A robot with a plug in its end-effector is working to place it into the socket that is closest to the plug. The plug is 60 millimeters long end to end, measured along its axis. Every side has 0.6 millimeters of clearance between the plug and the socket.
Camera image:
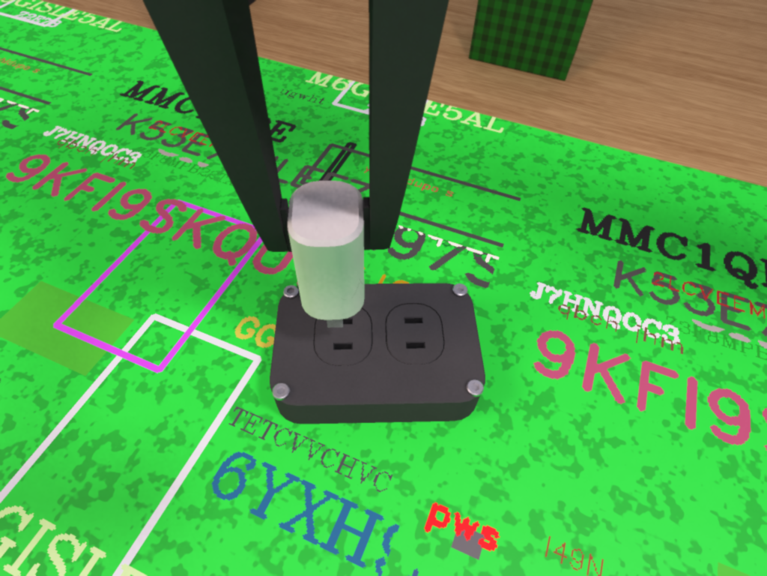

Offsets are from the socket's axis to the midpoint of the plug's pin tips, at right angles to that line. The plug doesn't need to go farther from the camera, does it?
No, it doesn't.
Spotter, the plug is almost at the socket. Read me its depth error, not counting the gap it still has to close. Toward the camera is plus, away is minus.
-2.5 mm
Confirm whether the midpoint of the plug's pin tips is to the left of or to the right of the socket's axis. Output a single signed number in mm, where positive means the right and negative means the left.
-2.6
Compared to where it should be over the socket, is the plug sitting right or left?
left
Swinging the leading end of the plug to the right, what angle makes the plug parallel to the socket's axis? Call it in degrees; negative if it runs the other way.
0
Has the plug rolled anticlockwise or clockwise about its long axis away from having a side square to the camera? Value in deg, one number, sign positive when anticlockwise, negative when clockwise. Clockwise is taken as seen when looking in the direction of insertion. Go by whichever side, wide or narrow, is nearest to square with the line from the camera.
-5
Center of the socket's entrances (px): x=343, y=333
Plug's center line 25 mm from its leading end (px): x=332, y=276
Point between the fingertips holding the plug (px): x=329, y=246
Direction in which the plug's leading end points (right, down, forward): [-0.02, 0.60, 0.80]
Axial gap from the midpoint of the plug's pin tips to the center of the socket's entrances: 12.1 mm
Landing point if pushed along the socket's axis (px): x=337, y=329
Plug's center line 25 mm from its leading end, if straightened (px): x=332, y=276
